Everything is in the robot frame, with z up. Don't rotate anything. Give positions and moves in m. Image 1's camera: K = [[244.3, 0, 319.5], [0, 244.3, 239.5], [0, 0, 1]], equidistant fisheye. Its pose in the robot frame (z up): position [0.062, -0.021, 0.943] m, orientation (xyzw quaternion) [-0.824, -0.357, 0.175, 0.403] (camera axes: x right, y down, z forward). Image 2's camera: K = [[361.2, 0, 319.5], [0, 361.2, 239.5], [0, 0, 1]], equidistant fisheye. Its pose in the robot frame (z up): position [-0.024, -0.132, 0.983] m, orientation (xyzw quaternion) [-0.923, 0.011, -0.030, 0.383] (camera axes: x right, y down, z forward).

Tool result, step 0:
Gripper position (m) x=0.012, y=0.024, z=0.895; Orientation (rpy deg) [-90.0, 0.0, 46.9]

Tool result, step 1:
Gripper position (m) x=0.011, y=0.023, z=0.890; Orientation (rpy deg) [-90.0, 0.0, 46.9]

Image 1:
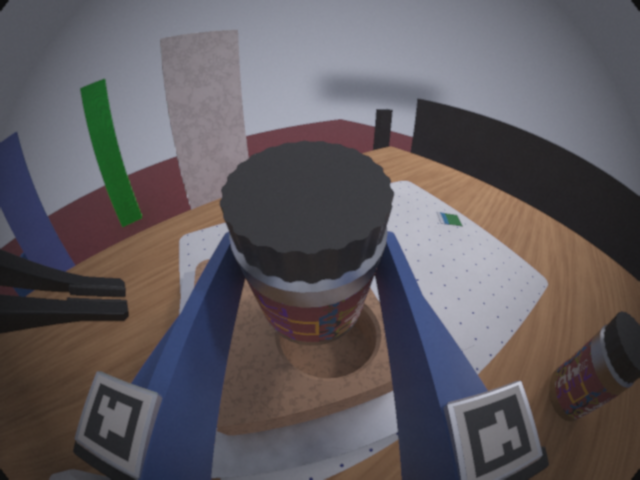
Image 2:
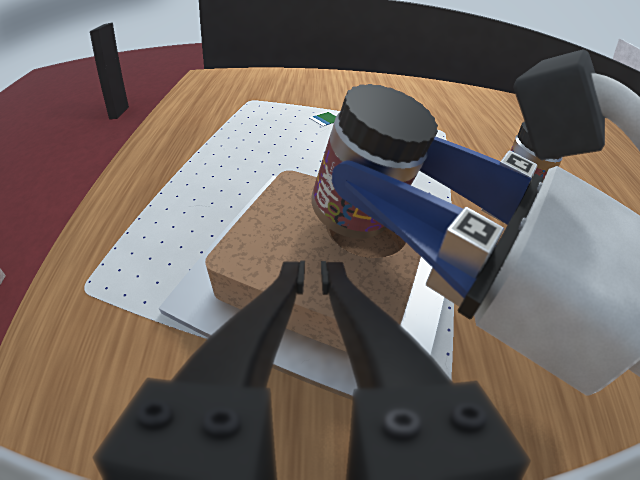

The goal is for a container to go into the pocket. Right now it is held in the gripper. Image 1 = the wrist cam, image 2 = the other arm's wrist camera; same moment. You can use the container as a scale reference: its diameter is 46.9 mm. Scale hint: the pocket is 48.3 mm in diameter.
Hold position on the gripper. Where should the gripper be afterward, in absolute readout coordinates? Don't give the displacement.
x=0.011, y=0.023, z=0.890
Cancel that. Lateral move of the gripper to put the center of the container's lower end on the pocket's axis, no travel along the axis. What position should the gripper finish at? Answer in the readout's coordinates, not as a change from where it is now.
x=0.024, y=0.022, z=0.890
